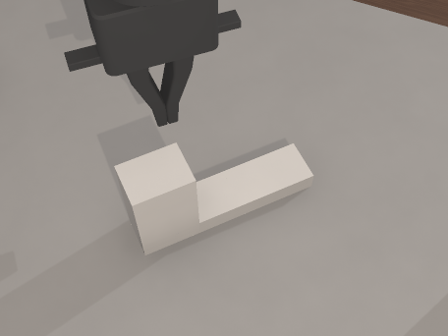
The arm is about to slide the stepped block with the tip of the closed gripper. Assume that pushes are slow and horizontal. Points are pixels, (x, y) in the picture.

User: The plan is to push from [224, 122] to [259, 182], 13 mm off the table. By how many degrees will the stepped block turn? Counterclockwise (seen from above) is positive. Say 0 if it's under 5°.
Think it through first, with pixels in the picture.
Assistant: In the picture, it goes mostly down.
The center of mass is at [188, 196]. Projected to the push's height, it's at [189, 207].
The push's line passes right of the center of mass.
Pushing down, right of the center of mass, turns it clockwise.
Answer: -20
